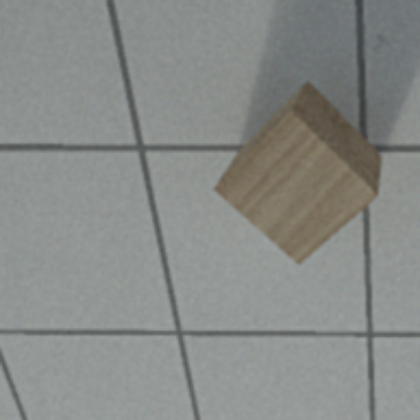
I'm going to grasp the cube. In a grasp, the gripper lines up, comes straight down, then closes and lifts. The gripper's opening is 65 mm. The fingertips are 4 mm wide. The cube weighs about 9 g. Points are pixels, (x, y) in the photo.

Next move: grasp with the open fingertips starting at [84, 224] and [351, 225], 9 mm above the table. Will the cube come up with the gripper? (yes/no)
no
